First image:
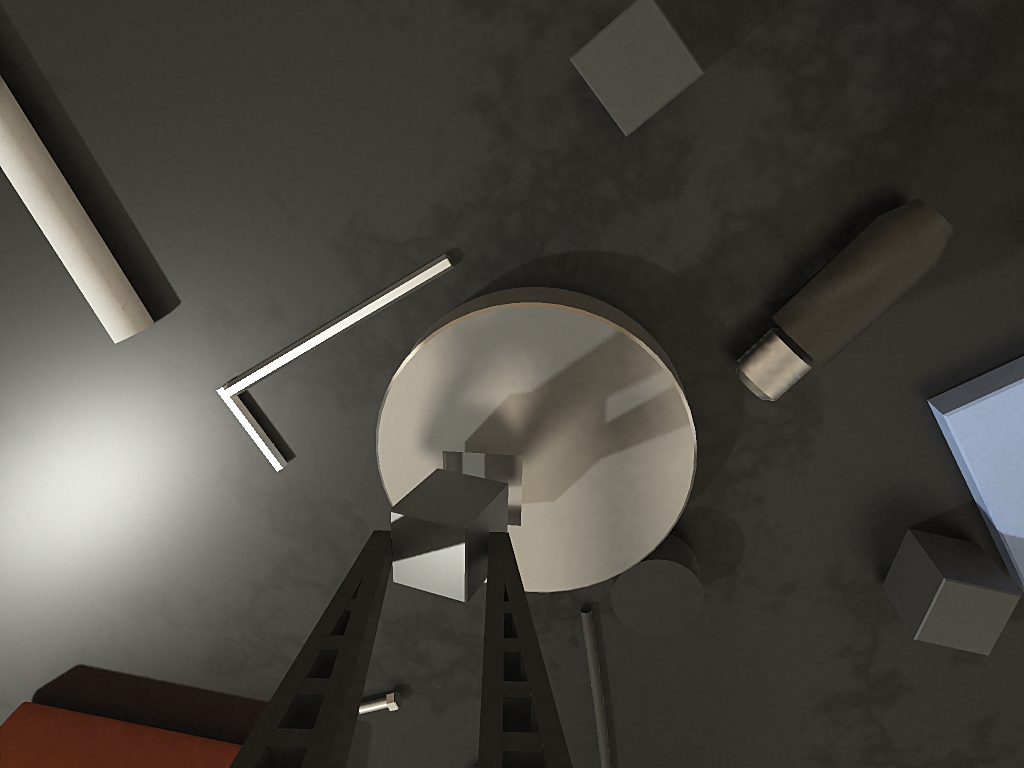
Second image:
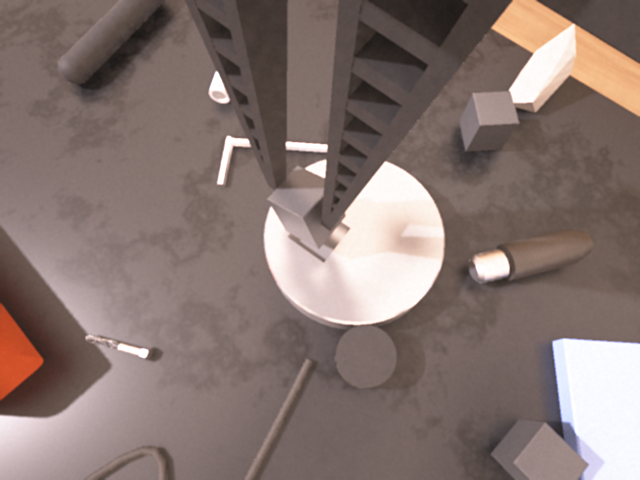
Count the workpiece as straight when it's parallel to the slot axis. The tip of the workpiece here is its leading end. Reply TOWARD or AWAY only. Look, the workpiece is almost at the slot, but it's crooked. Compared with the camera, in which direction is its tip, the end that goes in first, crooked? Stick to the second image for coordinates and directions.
TOWARD
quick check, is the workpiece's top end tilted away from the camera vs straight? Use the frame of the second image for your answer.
yes
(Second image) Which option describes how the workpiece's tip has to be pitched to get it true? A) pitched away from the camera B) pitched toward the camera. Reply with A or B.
A
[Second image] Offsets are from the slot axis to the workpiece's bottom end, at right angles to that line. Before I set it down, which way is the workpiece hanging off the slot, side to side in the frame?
Left
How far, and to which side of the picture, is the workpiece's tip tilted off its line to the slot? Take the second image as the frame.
12° to the right
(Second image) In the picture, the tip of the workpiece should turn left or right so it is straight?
left
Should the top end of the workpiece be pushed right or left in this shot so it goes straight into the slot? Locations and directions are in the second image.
Right.
